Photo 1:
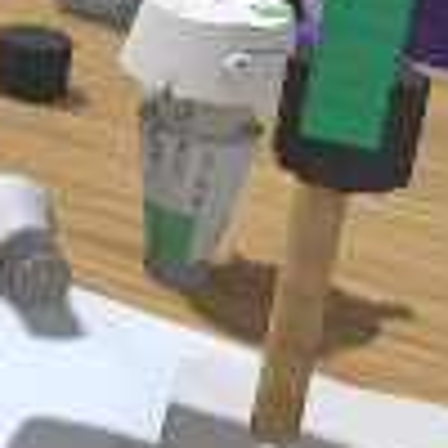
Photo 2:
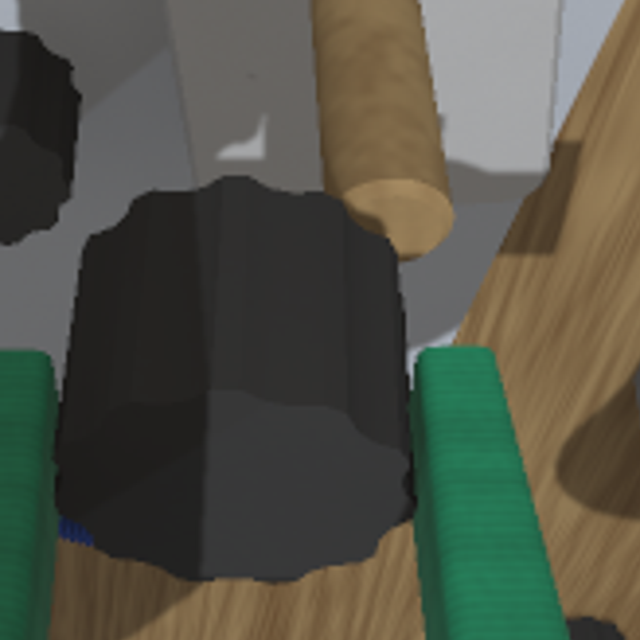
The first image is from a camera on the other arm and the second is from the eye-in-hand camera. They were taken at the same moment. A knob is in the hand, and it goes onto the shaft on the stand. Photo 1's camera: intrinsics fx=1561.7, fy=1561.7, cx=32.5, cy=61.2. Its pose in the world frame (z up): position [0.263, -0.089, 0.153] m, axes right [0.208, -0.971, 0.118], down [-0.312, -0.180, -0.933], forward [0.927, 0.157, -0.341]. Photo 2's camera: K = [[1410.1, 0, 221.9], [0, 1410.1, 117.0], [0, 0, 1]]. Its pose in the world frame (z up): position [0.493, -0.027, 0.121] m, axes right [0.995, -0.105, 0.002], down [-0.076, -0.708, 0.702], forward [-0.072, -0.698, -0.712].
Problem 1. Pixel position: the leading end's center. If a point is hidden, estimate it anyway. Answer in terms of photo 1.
[341, 162]

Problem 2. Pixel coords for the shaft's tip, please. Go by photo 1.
[329, 152]

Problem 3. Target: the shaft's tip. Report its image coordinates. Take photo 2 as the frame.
[390, 231]

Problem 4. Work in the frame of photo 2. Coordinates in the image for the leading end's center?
[240, 287]

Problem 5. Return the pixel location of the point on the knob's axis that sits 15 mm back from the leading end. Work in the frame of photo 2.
[231, 493]

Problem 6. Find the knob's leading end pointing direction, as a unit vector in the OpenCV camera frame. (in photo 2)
[0.04, -0.70, 0.71]

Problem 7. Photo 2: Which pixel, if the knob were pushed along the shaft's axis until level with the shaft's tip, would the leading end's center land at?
[239, 256]

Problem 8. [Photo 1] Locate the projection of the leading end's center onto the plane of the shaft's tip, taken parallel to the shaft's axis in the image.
[337, 178]

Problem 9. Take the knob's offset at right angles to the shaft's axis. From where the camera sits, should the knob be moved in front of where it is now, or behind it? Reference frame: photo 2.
in front
